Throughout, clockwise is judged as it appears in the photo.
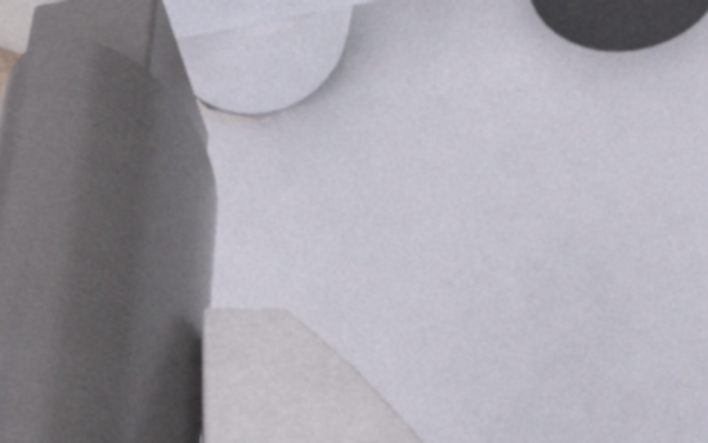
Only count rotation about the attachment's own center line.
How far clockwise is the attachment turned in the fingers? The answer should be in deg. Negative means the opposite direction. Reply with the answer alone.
-15

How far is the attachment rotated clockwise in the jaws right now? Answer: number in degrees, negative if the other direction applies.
-15
